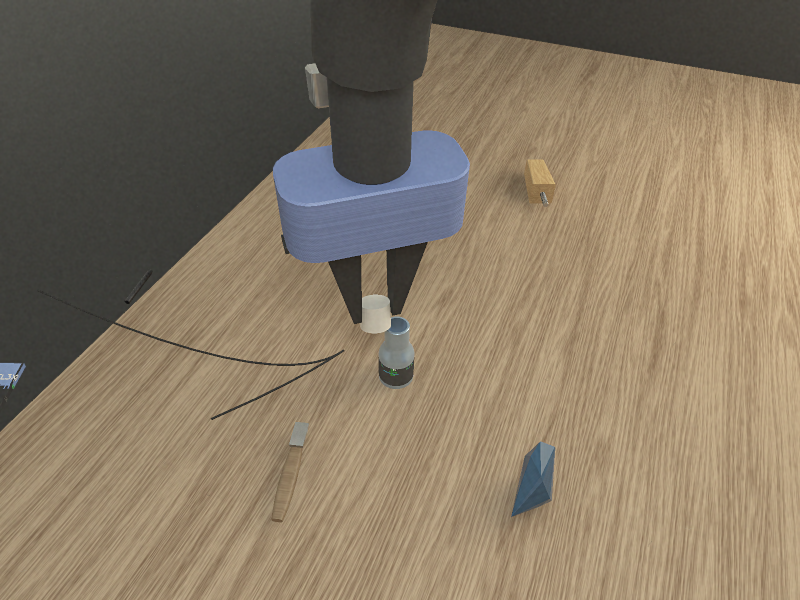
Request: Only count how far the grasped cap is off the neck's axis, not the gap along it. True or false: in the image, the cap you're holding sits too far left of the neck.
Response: True
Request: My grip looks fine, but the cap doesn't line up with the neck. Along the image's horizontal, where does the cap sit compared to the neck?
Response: To the left of it.
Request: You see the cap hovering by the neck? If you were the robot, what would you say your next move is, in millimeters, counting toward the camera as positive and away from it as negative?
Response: -4.9 mm
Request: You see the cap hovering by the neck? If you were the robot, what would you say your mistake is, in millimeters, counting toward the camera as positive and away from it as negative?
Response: +4.9 mm
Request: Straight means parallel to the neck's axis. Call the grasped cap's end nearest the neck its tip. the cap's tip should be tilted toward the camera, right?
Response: no
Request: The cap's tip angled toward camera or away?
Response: toward
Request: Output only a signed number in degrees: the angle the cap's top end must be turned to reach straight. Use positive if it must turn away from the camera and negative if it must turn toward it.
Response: -16
